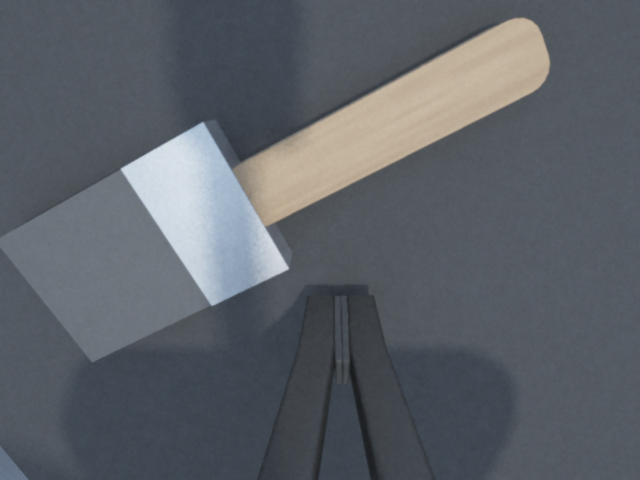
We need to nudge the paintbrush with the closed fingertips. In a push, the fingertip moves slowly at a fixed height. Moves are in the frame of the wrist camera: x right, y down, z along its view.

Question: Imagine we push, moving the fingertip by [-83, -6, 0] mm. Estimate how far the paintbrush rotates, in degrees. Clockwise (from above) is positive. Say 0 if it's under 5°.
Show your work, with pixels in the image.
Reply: The push goes from [340, 307] to [74, 288].
In the image, it goes mostly left.
The center of mass is at [231, 205].
The push's line passes below the center of mass.
Pushing left, below the center of mass, turns it clockwise.
Answer: 16
